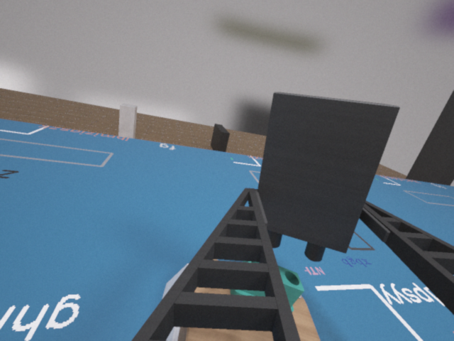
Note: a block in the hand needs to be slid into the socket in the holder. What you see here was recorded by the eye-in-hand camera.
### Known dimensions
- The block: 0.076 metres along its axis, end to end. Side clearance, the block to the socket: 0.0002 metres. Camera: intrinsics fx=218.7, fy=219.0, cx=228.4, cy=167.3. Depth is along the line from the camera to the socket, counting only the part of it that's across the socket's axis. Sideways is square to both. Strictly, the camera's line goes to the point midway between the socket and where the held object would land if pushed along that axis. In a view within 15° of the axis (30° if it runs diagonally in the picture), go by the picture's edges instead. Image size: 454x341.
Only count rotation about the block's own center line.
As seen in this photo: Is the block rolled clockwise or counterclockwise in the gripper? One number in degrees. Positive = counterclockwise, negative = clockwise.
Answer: -21.4
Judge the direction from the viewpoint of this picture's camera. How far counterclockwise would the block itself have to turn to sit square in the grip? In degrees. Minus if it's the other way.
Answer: +21.4
